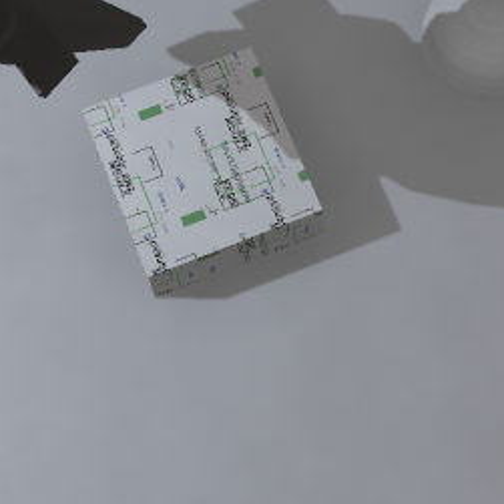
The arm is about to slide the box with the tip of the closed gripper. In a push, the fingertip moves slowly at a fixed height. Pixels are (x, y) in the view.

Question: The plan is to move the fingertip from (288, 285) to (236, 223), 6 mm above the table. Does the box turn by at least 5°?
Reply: No.
